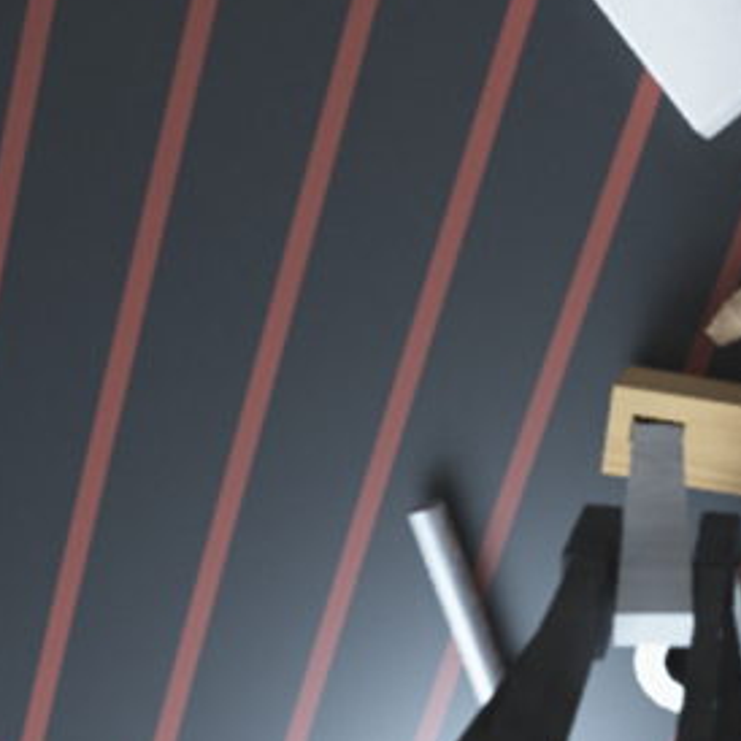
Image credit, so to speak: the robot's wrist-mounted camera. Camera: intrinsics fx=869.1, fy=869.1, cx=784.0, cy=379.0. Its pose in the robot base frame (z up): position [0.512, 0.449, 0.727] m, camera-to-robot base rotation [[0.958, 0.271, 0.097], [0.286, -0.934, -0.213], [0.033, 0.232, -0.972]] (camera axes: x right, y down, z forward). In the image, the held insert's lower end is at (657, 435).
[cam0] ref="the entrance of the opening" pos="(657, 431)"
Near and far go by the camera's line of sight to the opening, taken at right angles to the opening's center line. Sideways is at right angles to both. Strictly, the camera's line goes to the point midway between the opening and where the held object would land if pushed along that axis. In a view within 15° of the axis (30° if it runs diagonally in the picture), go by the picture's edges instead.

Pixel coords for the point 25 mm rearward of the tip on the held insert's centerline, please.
(656, 479)
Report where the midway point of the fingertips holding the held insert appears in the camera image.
(660, 558)
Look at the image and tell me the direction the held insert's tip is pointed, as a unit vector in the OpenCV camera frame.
[-0.13, -0.32, 0.94]
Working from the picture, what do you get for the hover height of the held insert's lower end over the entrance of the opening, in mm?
12
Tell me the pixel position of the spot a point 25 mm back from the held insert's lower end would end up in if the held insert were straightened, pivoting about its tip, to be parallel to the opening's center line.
(644, 469)
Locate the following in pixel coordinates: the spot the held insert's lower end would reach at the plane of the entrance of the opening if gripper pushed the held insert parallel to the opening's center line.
(662, 421)
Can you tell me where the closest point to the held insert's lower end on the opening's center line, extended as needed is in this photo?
(652, 445)
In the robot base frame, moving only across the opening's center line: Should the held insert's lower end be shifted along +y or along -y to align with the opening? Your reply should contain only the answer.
-y
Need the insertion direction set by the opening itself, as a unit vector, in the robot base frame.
[0.00, 0.00, -1.00]
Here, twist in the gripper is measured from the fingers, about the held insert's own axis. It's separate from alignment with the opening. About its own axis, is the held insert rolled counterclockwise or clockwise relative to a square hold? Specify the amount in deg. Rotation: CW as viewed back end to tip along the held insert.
1° clockwise
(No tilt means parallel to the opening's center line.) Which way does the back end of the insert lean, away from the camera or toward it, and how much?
Away from the camera, 3 degrees.
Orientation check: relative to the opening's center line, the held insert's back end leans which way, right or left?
Right
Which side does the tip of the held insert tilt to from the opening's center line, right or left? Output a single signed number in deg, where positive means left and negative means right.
7
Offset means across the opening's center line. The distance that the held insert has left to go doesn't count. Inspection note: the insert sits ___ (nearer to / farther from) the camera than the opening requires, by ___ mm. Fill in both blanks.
Nearer to, 3 mm
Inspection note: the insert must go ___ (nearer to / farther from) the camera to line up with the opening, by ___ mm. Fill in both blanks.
Farther from, 3 mm
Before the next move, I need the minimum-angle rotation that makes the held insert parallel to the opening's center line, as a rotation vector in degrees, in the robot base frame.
[-4, -7, 0]
